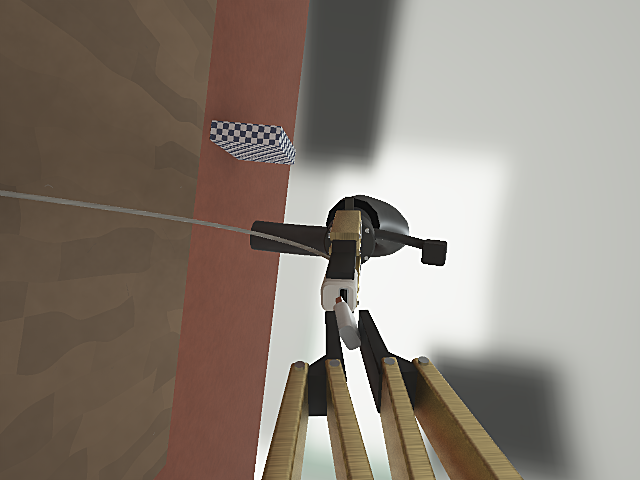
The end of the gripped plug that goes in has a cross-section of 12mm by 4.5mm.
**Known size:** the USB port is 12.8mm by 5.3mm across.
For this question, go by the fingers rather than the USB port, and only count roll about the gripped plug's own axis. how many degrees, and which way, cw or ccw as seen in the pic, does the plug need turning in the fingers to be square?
28° cw

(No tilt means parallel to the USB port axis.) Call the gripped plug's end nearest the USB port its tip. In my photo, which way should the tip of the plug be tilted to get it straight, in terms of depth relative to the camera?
Toward the camera

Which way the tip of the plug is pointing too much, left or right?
It points too much to the left.

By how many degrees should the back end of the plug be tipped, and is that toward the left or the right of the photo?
11°, toward the left.

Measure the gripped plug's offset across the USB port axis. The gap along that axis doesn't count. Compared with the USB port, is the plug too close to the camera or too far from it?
Too close

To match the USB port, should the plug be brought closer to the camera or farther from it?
Farther

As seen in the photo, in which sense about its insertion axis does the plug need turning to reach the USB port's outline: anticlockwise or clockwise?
clockwise

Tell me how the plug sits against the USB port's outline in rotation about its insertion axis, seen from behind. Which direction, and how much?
Counterclockwise, 27 degrees

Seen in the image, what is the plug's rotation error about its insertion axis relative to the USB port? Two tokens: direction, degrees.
anticlockwise 27
